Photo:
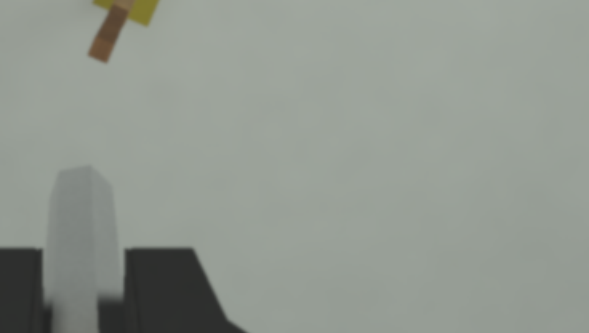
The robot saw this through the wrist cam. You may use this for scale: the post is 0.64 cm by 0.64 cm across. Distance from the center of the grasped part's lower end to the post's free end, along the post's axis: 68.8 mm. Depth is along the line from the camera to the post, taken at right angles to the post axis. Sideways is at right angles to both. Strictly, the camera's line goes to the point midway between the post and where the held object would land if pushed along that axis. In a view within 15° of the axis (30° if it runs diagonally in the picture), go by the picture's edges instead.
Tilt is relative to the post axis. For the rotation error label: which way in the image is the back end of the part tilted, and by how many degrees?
Right, 10°

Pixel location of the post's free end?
(100, 50)

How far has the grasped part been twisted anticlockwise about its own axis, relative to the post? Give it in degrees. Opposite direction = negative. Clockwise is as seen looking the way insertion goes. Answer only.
+4

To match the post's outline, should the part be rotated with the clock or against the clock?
with

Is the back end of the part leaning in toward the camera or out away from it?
away

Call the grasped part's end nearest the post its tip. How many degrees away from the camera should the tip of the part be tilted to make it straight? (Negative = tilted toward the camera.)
3°

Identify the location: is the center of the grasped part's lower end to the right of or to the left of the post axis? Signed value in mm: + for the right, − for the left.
+7.9

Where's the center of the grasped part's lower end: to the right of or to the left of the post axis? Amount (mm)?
Right, 7.9 mm

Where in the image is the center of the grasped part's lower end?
(80, 191)

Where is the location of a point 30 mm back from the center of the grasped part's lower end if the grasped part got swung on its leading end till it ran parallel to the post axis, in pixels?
(53, 275)

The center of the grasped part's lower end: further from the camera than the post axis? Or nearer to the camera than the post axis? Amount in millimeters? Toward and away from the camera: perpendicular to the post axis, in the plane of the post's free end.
Further, 9.4 mm

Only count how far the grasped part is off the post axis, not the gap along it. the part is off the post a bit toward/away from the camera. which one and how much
away, 9.4 mm

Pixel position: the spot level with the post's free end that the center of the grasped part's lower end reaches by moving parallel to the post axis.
(114, 89)

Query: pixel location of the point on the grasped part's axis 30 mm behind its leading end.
(82, 294)
